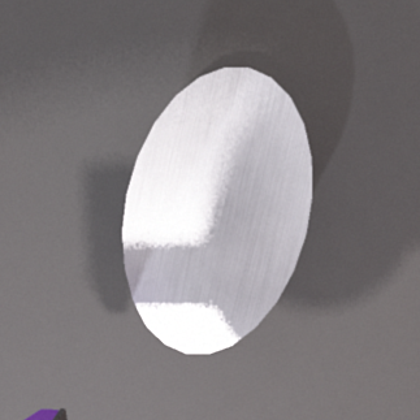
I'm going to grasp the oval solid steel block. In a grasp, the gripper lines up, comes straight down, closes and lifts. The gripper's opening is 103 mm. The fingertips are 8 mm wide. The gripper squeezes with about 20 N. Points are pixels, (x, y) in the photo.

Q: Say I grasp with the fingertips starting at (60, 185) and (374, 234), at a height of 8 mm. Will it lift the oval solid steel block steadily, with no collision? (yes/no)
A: yes
